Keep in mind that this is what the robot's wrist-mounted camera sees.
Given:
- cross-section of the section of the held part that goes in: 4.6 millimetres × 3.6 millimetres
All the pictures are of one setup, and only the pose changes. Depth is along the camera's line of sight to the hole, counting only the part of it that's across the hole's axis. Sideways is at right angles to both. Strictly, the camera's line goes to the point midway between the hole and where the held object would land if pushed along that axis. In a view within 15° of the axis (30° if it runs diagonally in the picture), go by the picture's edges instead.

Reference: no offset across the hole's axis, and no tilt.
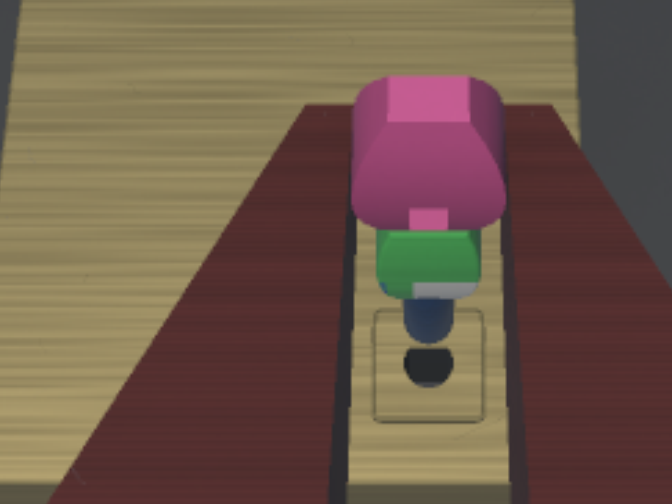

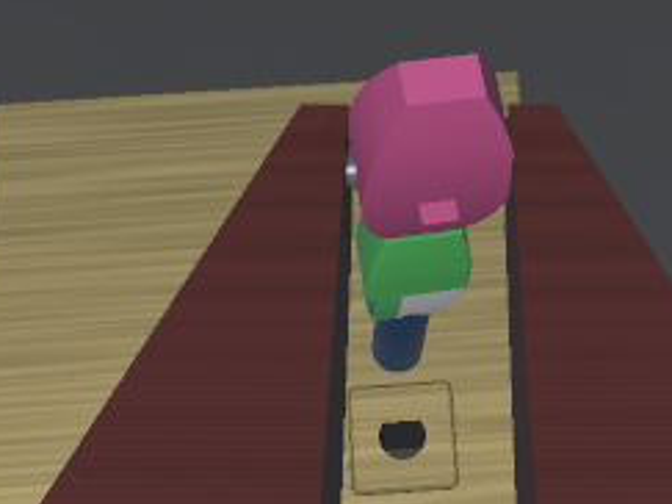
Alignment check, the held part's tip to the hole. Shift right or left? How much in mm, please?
Right, 0.1 mm

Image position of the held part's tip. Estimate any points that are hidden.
x=396, y=349

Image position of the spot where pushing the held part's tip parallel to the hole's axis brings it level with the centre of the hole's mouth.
x=401, y=422

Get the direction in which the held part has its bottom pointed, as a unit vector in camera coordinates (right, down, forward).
[-0.07, 0.52, 0.85]

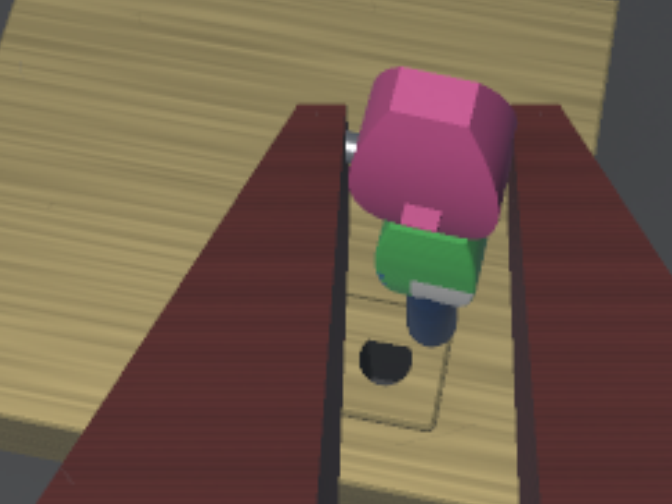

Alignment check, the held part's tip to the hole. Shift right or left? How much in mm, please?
Left, 4.3 mm

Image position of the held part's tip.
x=431, y=323

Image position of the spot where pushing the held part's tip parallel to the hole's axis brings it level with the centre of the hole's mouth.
x=431, y=334

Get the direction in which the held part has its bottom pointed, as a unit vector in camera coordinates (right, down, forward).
[0.00, 0.46, 0.89]

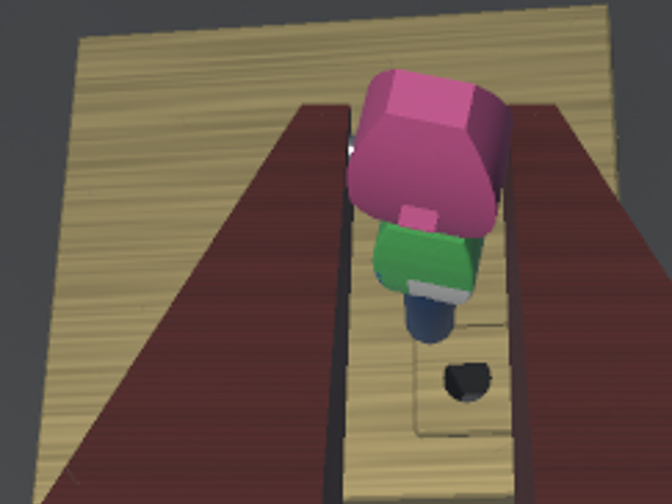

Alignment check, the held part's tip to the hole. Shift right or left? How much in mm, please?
Right, 0.6 mm

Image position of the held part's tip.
x=430, y=320

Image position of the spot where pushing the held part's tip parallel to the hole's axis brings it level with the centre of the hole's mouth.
x=457, y=371

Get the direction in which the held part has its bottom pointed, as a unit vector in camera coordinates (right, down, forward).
[0.00, 0.45, 0.89]

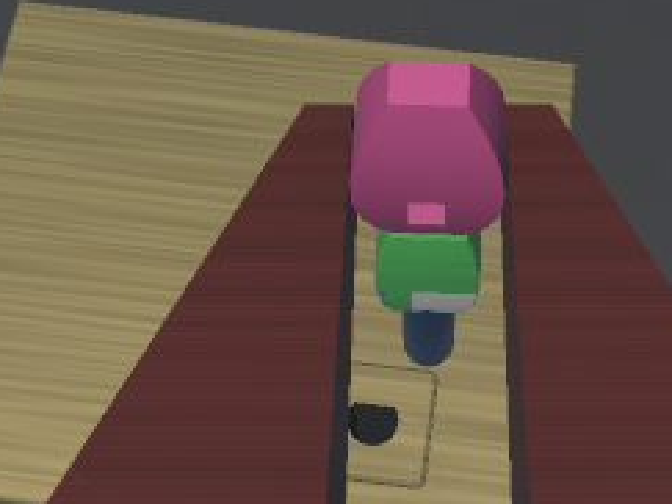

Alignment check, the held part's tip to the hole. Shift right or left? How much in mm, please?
Left, 5.3 mm

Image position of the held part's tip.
x=428, y=342

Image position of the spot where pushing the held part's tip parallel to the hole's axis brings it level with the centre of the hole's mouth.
x=427, y=381

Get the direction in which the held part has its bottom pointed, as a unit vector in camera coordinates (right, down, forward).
[0.00, 0.51, 0.86]

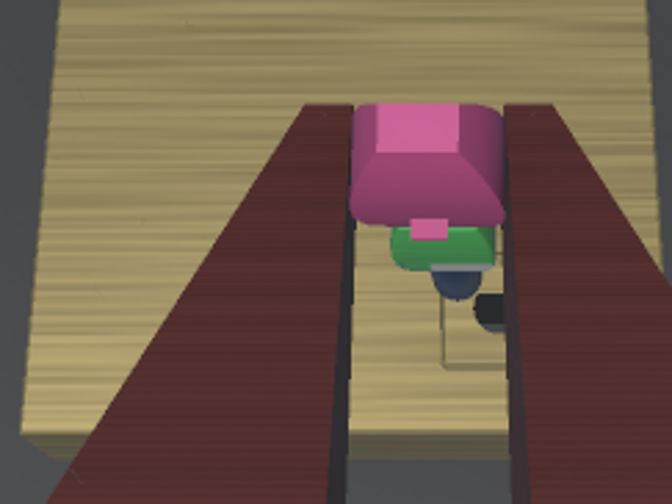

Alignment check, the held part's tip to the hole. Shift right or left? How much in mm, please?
Right, 4.1 mm

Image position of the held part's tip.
x=457, y=276

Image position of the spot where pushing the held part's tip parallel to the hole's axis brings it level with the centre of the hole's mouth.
x=456, y=295

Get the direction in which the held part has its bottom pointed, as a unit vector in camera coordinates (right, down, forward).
[0.07, 0.34, 0.94]
